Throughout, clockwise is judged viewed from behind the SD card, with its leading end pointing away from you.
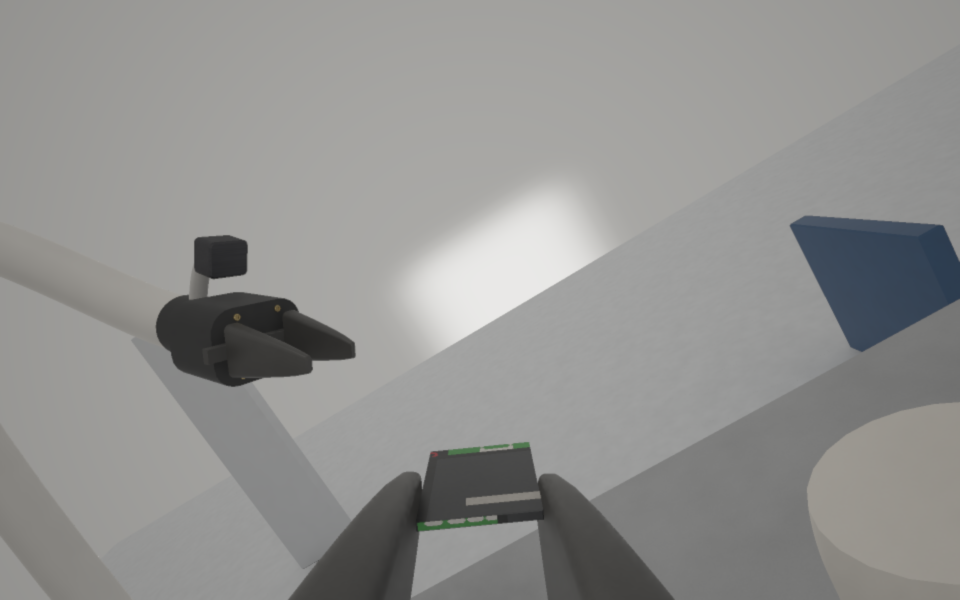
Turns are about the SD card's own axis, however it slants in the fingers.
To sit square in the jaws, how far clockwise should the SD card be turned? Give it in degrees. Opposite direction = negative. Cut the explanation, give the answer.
7
